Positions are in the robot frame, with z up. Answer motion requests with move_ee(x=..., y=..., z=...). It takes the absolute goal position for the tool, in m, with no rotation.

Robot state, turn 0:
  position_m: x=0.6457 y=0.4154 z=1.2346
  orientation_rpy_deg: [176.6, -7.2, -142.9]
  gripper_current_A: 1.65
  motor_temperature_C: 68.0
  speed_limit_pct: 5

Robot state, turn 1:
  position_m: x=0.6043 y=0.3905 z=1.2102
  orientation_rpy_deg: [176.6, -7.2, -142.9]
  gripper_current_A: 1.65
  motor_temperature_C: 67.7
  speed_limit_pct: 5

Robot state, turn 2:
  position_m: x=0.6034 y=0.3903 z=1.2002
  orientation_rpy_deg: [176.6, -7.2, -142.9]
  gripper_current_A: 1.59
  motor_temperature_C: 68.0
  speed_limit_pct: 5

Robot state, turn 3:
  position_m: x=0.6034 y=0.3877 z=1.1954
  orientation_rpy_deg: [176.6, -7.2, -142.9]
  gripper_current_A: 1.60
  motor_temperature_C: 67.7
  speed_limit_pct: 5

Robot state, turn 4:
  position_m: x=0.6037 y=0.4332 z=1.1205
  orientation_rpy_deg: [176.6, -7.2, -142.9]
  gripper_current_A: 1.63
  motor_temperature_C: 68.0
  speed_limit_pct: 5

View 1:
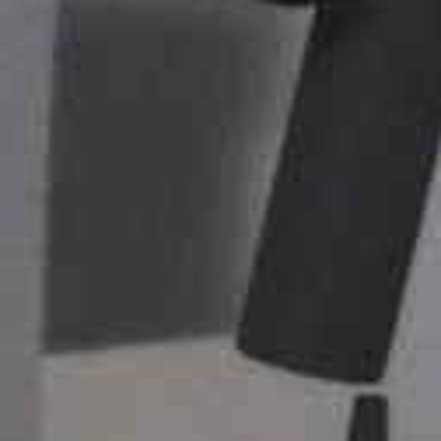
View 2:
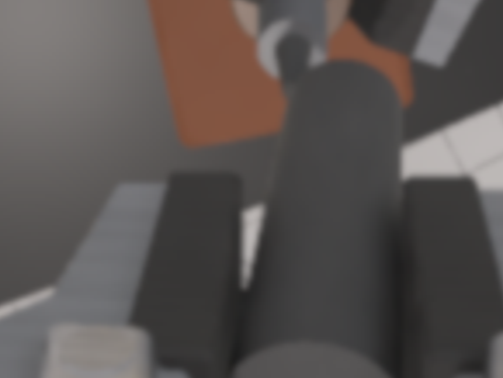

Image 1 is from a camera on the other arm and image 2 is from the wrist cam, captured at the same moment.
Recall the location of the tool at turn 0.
x=0.6457 y=0.4154 z=1.2346
